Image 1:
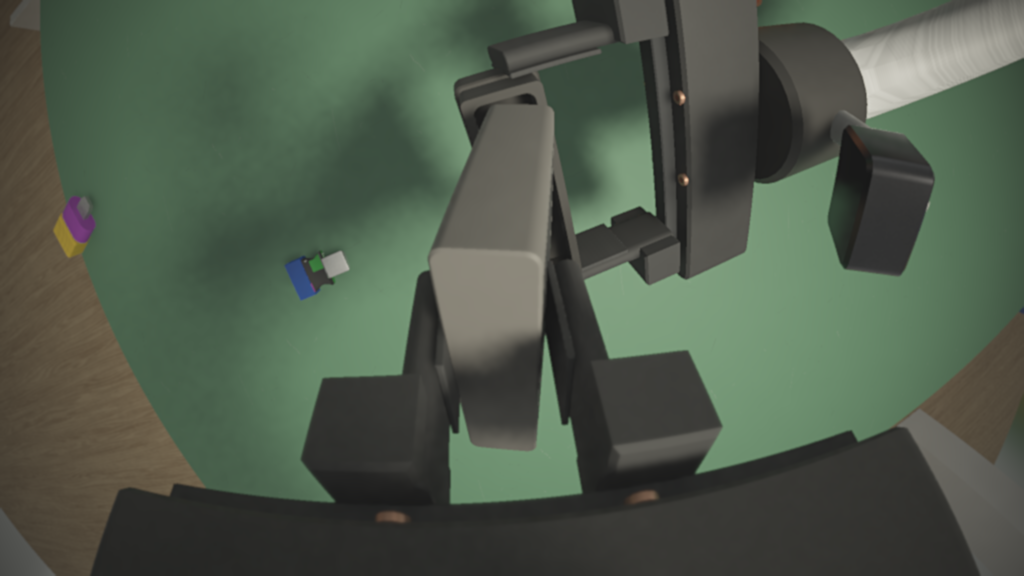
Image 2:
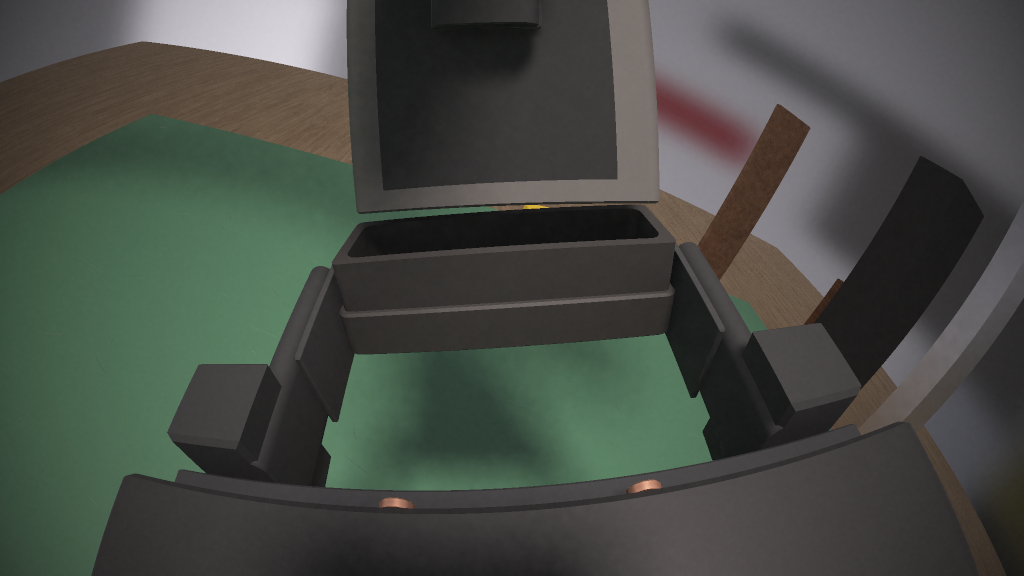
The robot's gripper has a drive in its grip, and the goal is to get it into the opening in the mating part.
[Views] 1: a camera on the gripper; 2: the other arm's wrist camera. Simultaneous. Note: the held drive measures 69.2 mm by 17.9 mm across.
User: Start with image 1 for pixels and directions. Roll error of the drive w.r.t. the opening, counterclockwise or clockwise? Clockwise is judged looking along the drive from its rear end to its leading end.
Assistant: Clockwise
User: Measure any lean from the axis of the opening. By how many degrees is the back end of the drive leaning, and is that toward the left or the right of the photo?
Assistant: 15°, toward the left.
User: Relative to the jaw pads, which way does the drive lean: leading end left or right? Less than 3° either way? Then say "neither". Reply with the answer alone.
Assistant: Right
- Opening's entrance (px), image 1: (530, 200)
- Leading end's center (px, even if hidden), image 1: (522, 209)
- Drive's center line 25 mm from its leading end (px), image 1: (514, 262)
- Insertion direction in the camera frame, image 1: [-0.14, -0.65, 0.74]
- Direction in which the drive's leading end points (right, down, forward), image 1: [0.11, -0.70, 0.71]
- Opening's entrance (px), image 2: (502, 228)
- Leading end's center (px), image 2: (503, 202)
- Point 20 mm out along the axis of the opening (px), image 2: (496, 142)
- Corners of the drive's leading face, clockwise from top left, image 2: (355, 214), (387, 206), (648, 197), (658, 203)
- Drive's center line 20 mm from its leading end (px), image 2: (498, 116)
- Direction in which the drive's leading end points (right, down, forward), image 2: [0.05, 0.96, 0.28]
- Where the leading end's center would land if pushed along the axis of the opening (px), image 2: (504, 223)
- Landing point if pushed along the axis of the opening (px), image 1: (520, 201)
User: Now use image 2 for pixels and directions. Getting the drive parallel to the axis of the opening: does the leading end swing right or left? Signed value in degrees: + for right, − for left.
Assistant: 0
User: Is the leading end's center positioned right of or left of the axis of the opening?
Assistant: Right
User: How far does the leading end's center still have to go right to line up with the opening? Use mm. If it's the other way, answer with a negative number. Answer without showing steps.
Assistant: -0.6
